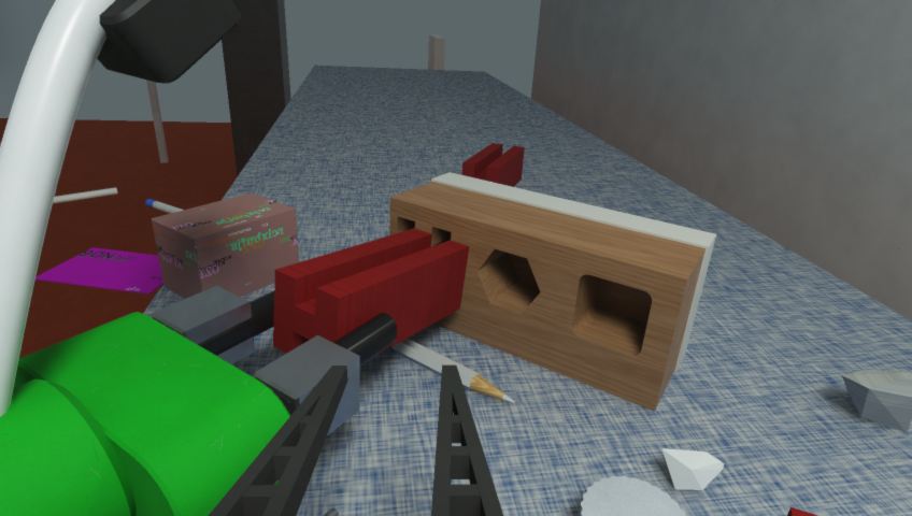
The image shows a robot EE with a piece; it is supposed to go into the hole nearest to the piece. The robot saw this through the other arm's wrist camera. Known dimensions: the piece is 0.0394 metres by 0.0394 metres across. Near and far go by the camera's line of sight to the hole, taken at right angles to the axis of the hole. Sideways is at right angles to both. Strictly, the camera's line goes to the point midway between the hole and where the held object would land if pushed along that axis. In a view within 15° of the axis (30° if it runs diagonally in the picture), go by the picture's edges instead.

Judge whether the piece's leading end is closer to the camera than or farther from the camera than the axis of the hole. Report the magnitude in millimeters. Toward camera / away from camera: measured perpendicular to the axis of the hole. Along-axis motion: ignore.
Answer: 6.9 mm closer
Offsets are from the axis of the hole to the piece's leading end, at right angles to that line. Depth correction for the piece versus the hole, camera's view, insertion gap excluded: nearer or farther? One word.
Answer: farther
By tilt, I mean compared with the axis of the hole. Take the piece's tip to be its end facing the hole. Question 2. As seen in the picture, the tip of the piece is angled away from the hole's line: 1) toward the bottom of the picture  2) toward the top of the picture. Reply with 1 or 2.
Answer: 1
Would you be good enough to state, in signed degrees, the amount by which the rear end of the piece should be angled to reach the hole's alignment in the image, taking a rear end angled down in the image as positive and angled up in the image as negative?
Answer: +5°
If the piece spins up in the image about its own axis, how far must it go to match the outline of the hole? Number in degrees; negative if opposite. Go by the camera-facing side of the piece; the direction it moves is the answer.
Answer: 1
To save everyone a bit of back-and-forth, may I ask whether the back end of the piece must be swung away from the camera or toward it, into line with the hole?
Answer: Away
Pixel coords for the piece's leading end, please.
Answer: (437, 267)
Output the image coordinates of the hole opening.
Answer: (422, 254)
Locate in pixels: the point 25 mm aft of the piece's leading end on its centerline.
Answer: (411, 278)
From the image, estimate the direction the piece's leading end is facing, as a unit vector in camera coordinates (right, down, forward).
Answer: [0.53, -0.21, 0.82]
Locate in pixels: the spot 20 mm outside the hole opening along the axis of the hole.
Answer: (402, 265)
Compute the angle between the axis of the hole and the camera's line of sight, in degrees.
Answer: 42
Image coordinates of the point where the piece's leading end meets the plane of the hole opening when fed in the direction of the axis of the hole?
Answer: (439, 266)
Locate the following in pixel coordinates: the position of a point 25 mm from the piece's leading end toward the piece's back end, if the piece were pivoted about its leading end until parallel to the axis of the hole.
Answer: (411, 283)
